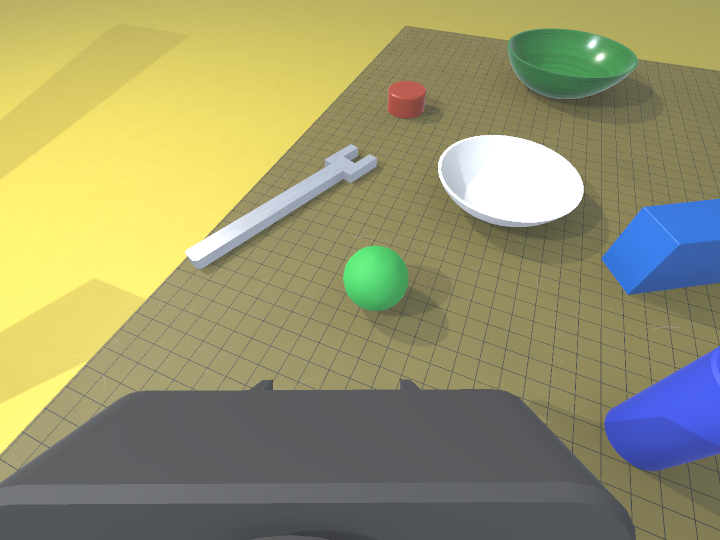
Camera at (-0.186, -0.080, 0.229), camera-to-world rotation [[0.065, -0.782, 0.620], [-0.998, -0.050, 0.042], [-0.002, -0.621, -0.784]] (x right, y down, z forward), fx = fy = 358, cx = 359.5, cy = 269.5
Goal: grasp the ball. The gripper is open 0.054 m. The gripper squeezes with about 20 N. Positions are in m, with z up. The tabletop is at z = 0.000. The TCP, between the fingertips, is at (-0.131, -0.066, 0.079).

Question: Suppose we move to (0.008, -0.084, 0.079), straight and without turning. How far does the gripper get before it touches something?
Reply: All the way
